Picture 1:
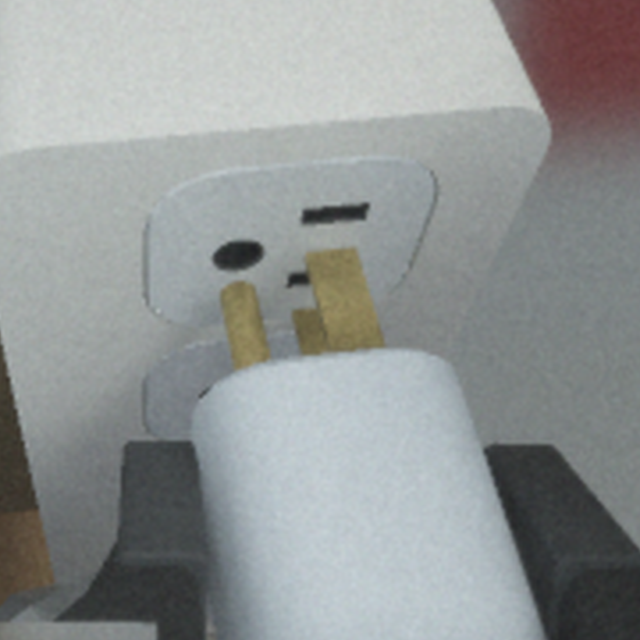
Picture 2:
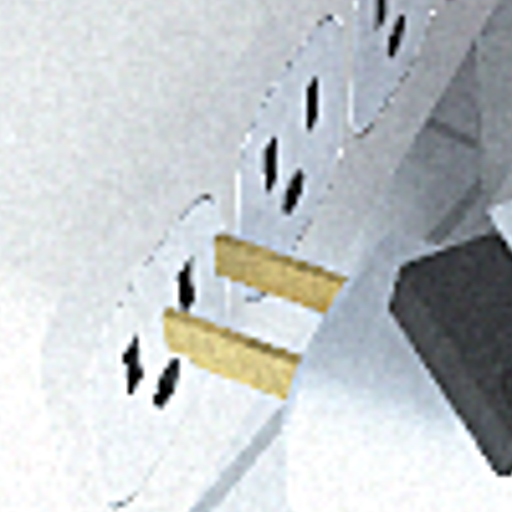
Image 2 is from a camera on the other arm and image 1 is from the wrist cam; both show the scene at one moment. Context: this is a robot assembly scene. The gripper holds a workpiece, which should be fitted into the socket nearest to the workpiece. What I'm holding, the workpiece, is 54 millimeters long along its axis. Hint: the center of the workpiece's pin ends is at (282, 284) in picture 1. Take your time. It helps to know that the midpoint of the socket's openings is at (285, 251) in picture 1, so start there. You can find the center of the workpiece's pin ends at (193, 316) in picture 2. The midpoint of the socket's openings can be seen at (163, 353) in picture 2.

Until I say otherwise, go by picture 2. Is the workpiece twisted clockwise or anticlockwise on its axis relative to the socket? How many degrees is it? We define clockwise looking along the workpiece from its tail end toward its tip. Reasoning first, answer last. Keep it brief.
Across its tip, its midline runs from (165, 358) to (220, 276)
Matched to the socket, that would run from (165, 358) to (220, 276)
So it's rolled about 0°
So: 0°
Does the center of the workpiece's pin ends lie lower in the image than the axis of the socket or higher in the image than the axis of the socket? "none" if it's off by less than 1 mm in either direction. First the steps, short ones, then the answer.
Tip at (193, 316), socket at (163, 353)
Gap along the axis ≈ 0.6 mm
Pushed straight in, it lands at (188, 315)
Its miss has a component of 45.0 px toward the top of the picture
Scale that way ≈ 8.38 px/mm
Offset = 45.0 / 8.38 = 5.4 mm
So: Higher
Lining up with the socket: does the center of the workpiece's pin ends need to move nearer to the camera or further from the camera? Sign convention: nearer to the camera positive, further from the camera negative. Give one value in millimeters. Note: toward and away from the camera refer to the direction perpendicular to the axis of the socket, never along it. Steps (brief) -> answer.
Picture 2: tip at (193, 316), socket at (163, 353)
Picture 1: tip at (282, 284), socket at (285, 251)
Let g be the gap along the axis, d the offset away from picture 2's camera, and s the offset downward in picture 2
s ≈ -5.4 mm
In picture 2 it looks 1.7 mm out along the axis: 0.94 g + 0.35 d + 0.01 s = 1.7
In picture 1 it looks -1.4 mm across the axis (right is positive): -0.95 d - 0.33 s = -1.4
Solving: g = 0.6 mm, d = 3.3 mm
So: 3.3
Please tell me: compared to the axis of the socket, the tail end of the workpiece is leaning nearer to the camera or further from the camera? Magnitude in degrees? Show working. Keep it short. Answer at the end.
If it were straight, the workpiece would be seen about 70° from end-on
It's seen about 70° from end-on
Its tail end leans 70 - 70 = 0°
So: 0°
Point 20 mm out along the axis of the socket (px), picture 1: (321, 393)
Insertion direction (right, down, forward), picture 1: [-0.12, -0.82, 0.55]
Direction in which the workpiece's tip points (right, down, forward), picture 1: [-0.12, -0.82, 0.55]
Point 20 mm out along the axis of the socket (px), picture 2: (316, 411)
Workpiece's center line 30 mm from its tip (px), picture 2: (423, 401)
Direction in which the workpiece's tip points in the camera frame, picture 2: [-0.91, -0.33, 0.25]
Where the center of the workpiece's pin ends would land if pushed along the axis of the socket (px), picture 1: (281, 280)
